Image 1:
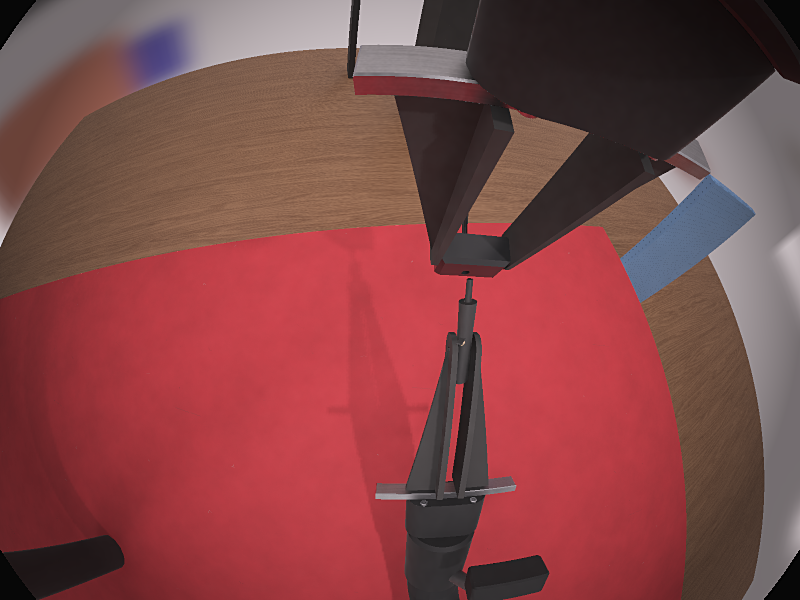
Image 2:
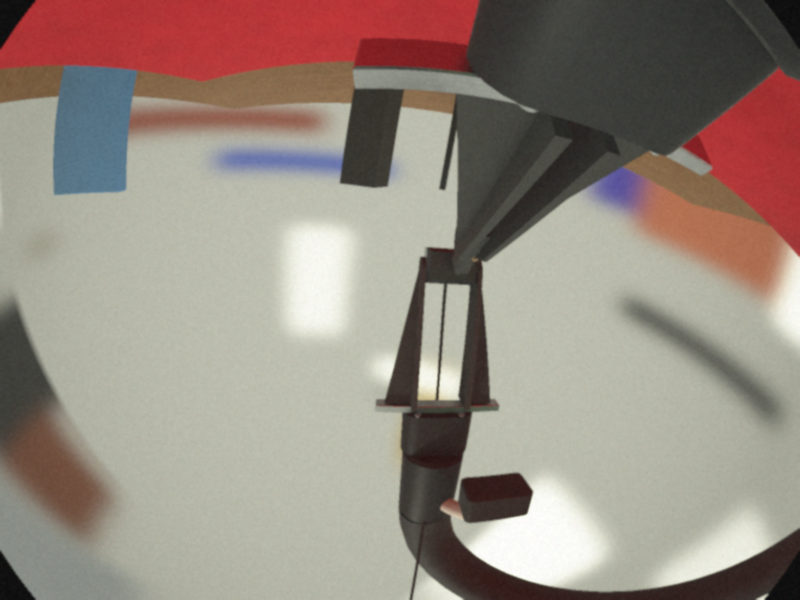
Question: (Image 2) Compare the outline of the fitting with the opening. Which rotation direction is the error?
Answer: Counterclockwise
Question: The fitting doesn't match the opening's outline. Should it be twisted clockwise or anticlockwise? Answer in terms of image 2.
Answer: clockwise
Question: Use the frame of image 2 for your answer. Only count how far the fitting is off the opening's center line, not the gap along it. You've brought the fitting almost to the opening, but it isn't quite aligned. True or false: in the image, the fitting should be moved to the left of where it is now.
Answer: False
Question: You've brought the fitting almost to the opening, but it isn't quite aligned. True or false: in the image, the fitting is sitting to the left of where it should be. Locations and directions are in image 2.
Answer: True
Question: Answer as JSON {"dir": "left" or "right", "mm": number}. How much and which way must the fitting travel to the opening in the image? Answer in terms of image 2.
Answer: {"dir": "right", "mm": 1.2}
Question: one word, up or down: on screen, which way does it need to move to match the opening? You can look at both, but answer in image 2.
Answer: up
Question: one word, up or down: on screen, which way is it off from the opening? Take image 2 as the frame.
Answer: down
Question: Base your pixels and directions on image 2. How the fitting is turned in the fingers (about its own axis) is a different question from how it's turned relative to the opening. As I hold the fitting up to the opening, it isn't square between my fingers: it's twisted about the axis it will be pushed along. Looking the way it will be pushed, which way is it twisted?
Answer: Counterclockwise
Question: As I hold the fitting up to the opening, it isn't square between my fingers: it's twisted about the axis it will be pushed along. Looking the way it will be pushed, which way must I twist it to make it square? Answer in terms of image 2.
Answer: Clockwise
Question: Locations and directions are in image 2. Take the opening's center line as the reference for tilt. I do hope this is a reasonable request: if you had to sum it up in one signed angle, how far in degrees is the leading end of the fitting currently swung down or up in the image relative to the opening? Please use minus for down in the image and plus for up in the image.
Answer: -28°
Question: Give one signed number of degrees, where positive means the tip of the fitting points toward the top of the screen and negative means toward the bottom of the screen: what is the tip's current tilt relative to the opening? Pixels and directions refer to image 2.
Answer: -28
